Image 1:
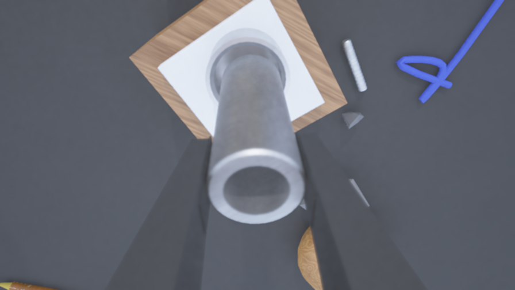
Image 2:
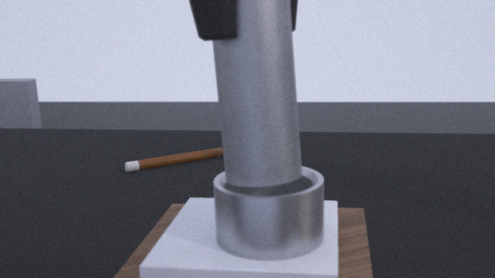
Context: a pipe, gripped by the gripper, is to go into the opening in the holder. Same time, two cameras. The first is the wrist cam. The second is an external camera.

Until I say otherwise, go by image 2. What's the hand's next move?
Tilt the pipe's back end 3° right and 4° closer to the camera, pivoting on its tip. Shift the pipe 1.7 mm right. Then guide it straight in.
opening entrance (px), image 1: [248, 81]
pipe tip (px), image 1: [251, 83]
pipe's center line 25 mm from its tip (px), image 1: [252, 108]
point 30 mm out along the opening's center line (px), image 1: [249, 105]
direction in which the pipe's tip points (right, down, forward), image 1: [-0.04, -0.58, 0.82]
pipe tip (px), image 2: [263, 176]
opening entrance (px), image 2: [268, 179]
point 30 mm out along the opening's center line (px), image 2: [266, 101]
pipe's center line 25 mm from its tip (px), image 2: [258, 111]
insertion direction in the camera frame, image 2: [0.03, 0.97, 0.24]
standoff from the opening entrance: 1.3 mm
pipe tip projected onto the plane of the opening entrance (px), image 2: [264, 179]
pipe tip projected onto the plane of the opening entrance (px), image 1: [251, 82]
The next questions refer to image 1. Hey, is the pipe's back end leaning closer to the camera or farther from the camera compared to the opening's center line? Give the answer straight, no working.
farther
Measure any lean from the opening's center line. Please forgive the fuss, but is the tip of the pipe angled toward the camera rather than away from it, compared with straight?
Yes
